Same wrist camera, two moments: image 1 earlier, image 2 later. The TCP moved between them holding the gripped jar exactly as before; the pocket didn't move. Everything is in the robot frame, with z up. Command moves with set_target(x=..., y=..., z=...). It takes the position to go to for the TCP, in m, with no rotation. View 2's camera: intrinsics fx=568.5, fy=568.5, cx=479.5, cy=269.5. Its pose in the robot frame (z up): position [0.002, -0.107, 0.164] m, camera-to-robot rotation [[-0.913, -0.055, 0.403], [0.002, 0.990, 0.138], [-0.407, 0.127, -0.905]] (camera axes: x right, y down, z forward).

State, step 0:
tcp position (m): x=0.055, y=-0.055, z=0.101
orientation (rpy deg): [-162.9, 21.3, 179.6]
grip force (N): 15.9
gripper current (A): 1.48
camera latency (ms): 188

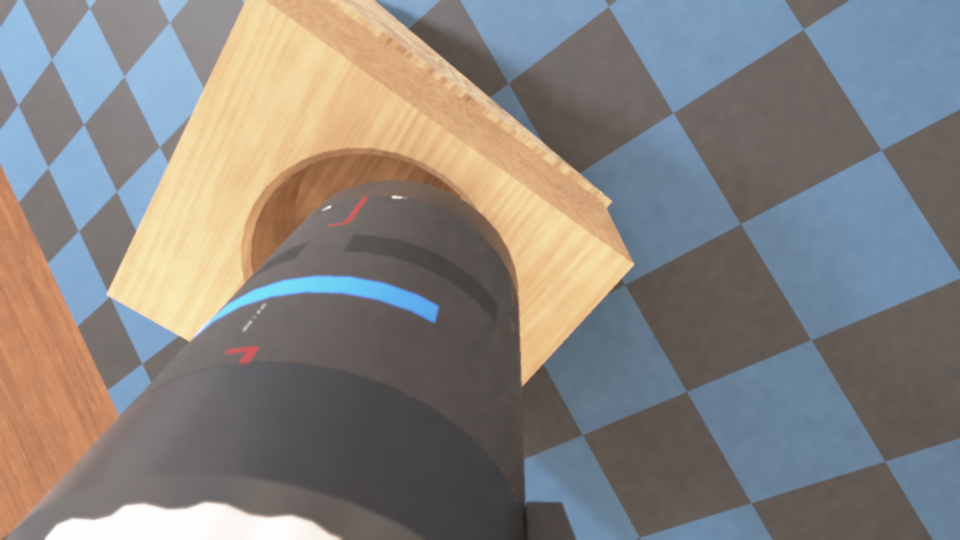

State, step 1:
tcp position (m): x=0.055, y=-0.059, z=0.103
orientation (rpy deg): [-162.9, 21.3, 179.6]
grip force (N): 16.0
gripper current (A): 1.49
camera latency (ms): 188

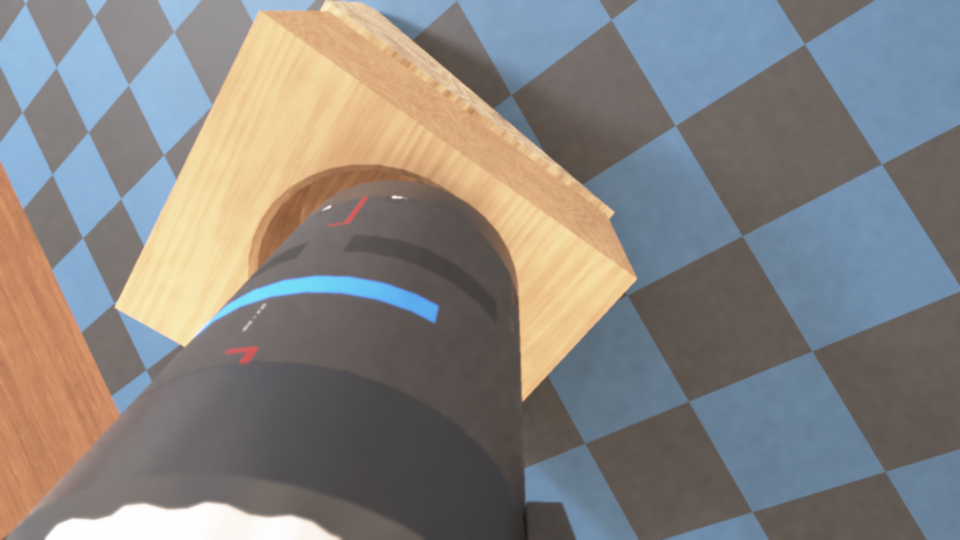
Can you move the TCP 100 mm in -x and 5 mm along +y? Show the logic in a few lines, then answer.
Now at x=0.055, y=-0.059, z=0.103
Move by x=-0.100, y=0.005, z=0.000
x: 0.055 - 0.100 = -0.045
y: -0.059 + 0.005 = -0.054
z: 0.103 + 0.000 = 0.103
Final answer: set_target(x=-0.045, y=-0.054, z=0.103)
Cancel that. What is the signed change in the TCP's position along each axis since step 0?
x=0.000, y=-0.004, z=0.002
